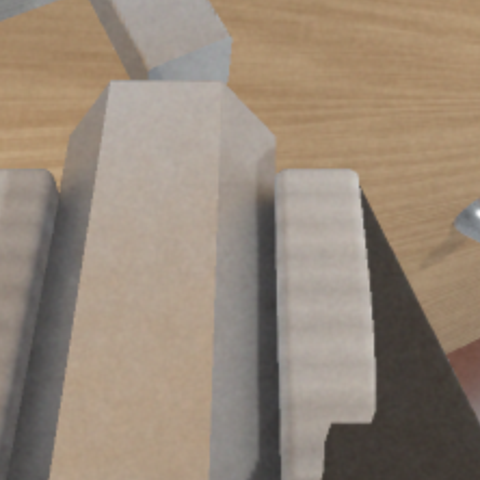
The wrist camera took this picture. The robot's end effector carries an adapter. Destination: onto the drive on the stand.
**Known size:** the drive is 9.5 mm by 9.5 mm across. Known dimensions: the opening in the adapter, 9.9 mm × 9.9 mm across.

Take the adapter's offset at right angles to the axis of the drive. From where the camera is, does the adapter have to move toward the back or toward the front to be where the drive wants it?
back
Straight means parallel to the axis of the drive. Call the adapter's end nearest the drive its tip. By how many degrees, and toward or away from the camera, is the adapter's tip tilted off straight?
15 degrees, away from the camera.
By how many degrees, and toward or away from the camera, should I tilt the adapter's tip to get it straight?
15 degrees, toward the camera.
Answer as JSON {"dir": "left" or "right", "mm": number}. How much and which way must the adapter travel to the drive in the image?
{"dir": "right", "mm": 4.3}
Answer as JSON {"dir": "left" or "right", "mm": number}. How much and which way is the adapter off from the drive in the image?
{"dir": "left", "mm": 4.3}
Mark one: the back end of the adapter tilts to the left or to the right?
left
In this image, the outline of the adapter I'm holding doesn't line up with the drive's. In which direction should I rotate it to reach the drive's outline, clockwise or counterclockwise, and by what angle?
Clockwise, 3°.
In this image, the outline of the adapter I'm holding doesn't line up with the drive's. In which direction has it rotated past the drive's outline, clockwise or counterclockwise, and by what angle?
Counterclockwise, 3°.
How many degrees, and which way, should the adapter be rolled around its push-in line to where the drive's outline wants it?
3° clockwise.
